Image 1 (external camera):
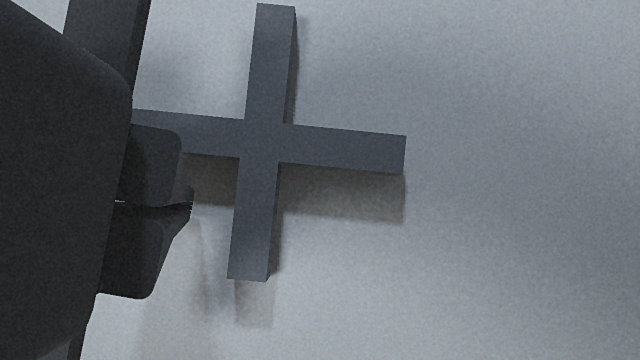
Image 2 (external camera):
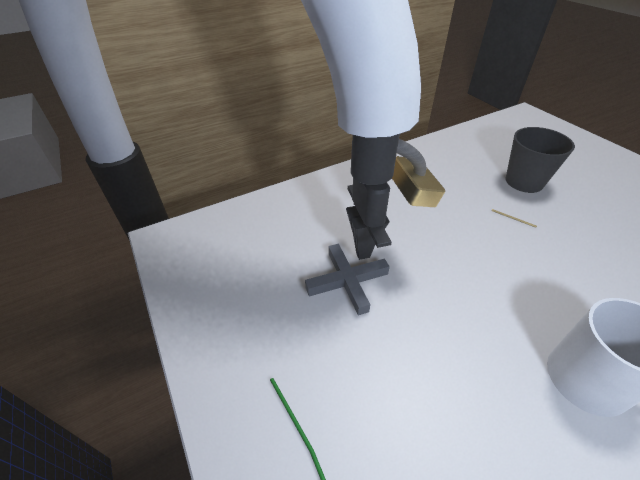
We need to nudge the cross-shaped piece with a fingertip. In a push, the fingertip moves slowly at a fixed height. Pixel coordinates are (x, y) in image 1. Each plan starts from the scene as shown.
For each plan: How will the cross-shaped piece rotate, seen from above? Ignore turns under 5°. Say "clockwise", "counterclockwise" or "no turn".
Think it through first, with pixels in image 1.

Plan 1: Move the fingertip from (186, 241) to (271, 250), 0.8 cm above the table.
Center of mass: (263, 143)
Looking along the push, its line passes 4.1 cm right of the center of mass.
Pushing on the right turns it counterclockwise.
Answer: counterclockwise

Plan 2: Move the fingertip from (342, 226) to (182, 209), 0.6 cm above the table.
Center of mass: (263, 143)
Looking along the push, its line passes 2.9 cm left of the center of mass.
Pushing on the left turns it clockwise.
Answer: clockwise

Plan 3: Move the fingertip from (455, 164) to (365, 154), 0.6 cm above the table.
Center of mass: (263, 143)
The line of the push goes through the center of mass.
That leaves almost no lever to turn it.
Answer: no turn

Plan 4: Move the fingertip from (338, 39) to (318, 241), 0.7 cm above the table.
Center of mass: (263, 143)
Looking along the push, its line passes 2.5 cm left of the center of mass.
Pushing on the left turns it clockwise.
Answer: clockwise

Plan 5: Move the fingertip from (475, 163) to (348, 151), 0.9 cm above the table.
Center of mass: (263, 143)
The line of the push goes through the center of mass.
That leaves almost no lever to turn it.
Answer: no turn

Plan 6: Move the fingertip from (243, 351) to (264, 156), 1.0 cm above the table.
Center of mass: (263, 143)
Looking along the push, its line passes 0.1 cm right of the center of mass.
That leaves almost no lever to turn it.
Answer: no turn
